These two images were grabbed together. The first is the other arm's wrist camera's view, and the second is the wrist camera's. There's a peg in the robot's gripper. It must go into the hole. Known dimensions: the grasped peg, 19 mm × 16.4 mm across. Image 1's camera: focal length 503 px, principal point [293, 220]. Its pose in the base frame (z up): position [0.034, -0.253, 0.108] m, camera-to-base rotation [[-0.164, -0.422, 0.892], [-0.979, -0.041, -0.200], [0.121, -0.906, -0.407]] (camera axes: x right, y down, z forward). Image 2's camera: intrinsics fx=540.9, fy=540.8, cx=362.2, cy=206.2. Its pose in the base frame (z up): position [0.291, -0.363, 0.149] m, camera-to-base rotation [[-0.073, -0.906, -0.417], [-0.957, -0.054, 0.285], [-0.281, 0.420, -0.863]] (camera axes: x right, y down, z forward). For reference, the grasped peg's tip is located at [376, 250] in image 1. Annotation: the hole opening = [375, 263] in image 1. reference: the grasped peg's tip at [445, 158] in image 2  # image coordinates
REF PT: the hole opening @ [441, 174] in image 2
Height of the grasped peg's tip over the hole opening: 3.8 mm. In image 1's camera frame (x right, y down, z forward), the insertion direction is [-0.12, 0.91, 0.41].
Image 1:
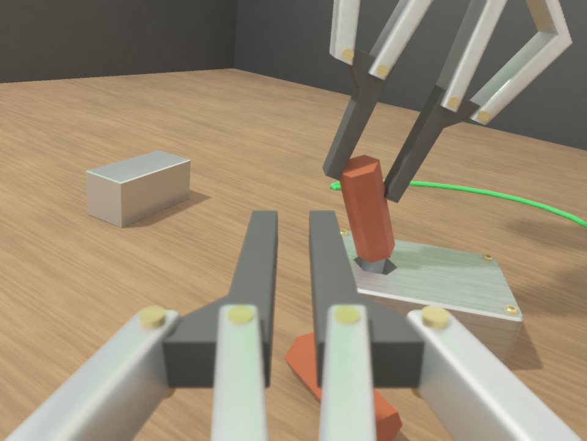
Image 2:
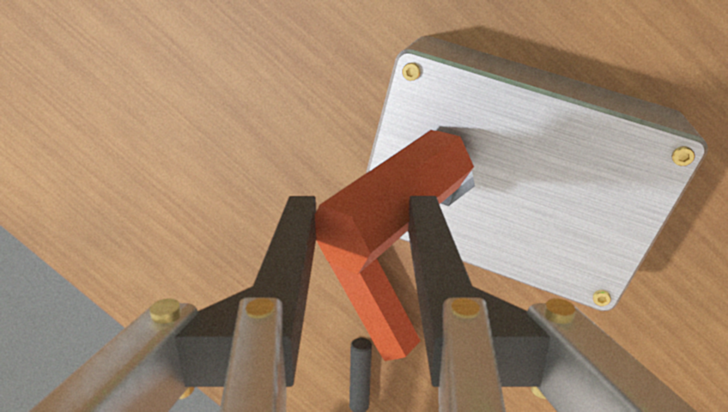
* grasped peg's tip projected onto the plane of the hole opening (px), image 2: [446, 154]
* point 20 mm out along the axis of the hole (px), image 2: [429, 202]
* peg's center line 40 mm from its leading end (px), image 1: [361, 179]
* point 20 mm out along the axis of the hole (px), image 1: [383, 225]

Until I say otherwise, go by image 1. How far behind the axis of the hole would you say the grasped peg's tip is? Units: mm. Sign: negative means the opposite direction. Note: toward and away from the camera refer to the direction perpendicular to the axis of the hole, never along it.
+7

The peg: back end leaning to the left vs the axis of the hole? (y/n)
yes

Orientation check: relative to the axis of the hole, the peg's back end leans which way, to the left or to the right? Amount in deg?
left, 18.4 deg

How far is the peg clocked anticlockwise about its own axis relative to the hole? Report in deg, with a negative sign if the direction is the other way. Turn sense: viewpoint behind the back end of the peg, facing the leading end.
+14.3

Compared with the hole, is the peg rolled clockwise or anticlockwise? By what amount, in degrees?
anticlockwise, 14.3 deg
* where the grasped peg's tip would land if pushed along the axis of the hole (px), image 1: [374, 256]

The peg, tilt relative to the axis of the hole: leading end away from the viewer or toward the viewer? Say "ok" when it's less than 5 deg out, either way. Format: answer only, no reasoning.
away

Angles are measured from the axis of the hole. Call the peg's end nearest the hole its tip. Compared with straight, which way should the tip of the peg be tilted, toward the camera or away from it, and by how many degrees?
Toward the camera, 15.3°
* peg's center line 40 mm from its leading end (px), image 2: [357, 225]
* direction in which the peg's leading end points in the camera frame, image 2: [0.62, -0.46, 0.64]

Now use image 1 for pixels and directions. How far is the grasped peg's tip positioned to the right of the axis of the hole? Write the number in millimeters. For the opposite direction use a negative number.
-1

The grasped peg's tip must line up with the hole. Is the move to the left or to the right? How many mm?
right, 1 mm

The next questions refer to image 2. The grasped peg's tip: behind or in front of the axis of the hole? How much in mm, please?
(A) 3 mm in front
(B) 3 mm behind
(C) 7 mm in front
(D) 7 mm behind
C

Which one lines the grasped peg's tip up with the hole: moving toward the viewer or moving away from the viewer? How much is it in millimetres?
away, 7 mm
